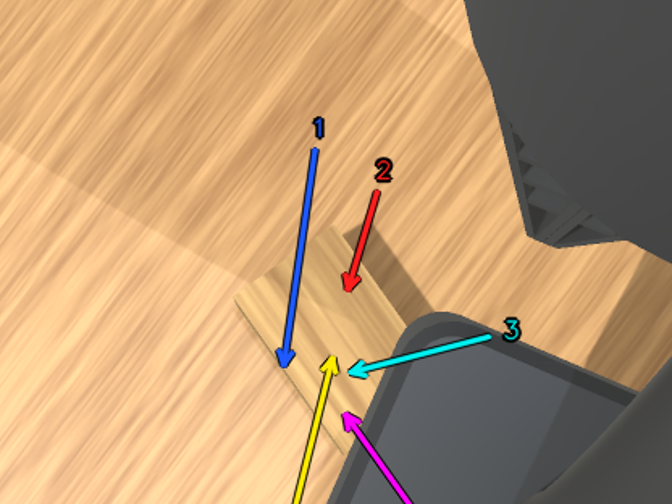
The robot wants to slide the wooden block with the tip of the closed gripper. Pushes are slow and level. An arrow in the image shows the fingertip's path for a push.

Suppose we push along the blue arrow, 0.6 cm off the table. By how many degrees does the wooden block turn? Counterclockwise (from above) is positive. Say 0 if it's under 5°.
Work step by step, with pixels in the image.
The push goes from [315, 150] to [283, 364].
In the image, it goes mostly down.
The center of mass is at [338, 343].
The push's line passes left of the center of mass.
Pushing down, left of the center of mass, turns it counterclockwise.
Answer: 31
